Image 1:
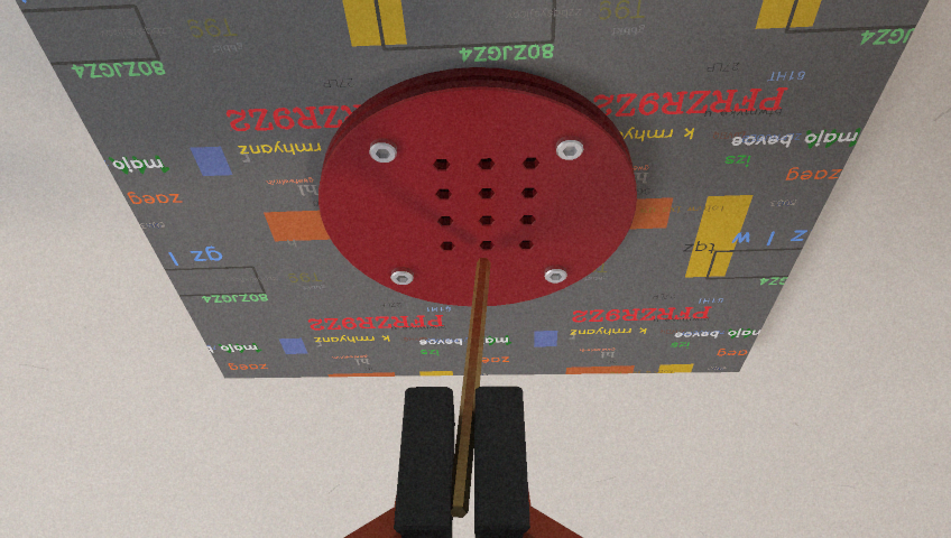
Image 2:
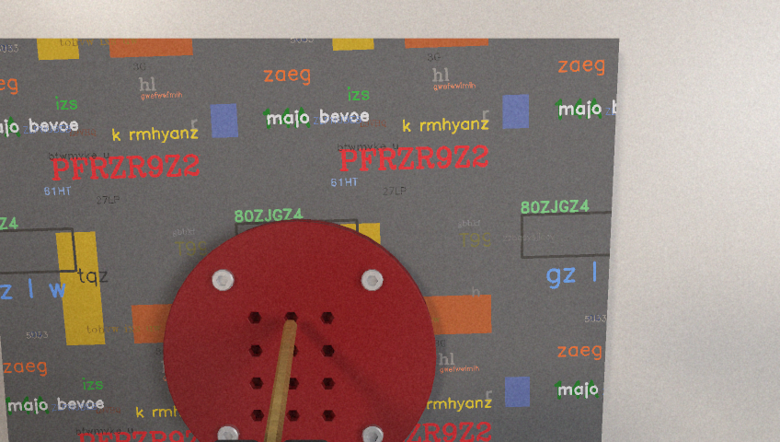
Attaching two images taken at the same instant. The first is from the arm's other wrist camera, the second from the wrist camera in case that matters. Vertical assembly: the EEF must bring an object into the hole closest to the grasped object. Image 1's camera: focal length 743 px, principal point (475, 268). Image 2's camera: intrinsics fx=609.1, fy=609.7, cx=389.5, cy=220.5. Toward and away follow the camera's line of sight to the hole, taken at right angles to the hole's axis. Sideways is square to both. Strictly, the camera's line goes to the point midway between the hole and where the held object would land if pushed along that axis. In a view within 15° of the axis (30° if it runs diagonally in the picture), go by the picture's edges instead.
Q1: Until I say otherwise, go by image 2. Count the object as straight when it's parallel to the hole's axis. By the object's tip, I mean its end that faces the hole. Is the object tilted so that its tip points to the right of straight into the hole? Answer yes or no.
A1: no
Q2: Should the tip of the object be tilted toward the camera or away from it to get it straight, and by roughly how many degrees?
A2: Away from the camera, 12°
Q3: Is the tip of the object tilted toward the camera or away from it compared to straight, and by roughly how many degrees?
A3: Toward the camera, 12°
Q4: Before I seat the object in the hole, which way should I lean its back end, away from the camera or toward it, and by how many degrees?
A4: Toward the camera, by 12 degrees.
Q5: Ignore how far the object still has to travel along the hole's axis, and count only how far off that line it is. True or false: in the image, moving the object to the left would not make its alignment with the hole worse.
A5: True
